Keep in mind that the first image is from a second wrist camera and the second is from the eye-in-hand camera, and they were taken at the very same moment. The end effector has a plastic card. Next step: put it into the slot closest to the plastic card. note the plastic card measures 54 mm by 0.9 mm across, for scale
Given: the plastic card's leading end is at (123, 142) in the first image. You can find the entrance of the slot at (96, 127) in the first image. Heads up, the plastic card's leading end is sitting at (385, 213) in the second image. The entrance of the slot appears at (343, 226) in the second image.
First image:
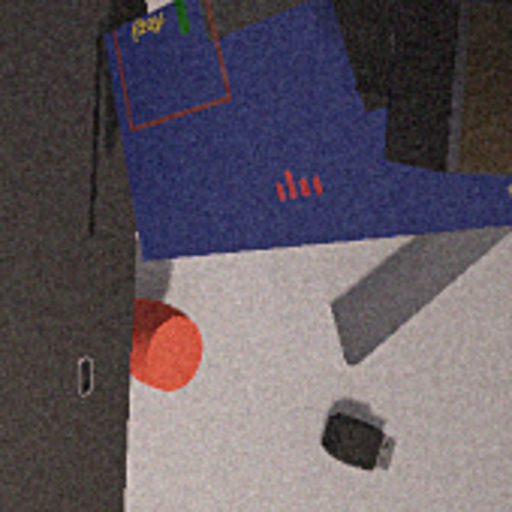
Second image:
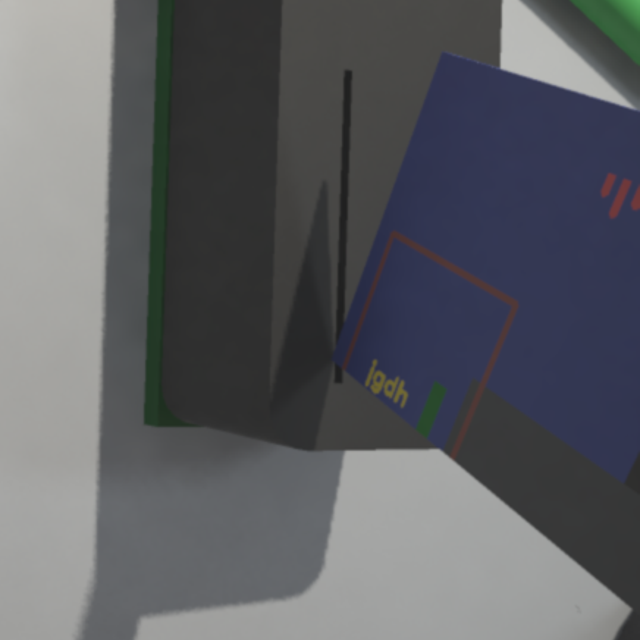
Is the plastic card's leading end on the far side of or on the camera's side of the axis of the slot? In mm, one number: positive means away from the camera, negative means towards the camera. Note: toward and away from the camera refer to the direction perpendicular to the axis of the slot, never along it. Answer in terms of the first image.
0

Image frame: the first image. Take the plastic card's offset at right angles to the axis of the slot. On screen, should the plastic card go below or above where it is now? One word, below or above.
above

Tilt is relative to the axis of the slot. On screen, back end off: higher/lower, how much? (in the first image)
Higher, 23°

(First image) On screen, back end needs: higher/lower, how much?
Lower, 23°

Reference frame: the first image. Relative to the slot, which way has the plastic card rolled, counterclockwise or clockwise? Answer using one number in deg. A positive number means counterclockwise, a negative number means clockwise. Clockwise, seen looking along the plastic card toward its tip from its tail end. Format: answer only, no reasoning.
-3

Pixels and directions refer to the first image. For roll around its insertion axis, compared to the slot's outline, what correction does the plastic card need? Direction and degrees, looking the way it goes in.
Counterclockwise 3°
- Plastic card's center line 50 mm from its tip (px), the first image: (310, 84)
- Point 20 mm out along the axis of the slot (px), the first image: (151, 142)
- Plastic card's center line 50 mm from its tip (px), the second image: (622, 345)
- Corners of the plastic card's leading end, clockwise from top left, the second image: (438, 60), (442, 60), (337, 352), (333, 351)
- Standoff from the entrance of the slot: 10 mm
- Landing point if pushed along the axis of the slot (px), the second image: (343, 216)
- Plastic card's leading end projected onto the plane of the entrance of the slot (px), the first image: (96, 134)
